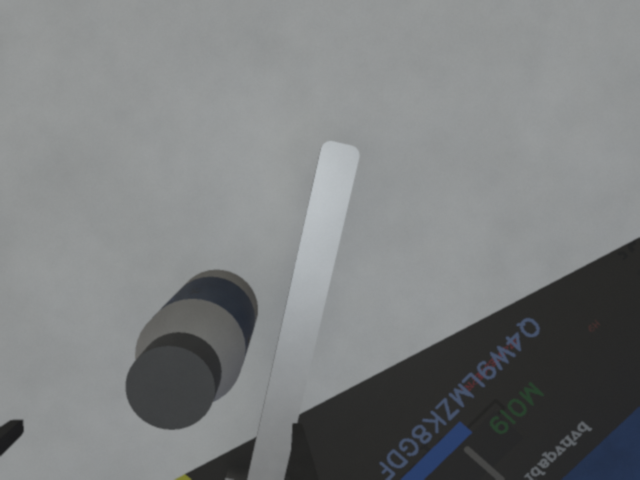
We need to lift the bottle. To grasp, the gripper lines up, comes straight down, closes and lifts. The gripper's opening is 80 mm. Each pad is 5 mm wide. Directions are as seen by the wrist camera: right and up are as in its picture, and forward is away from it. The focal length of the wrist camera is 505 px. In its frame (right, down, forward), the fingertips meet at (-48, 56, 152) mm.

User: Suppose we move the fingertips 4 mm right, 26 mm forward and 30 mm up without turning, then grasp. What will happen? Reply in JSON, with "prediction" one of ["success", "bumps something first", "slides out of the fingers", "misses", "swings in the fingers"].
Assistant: {"prediction": "slides out of the fingers"}

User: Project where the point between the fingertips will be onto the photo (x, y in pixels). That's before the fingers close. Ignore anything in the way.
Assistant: (193, 315)

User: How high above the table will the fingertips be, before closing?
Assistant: 63 mm
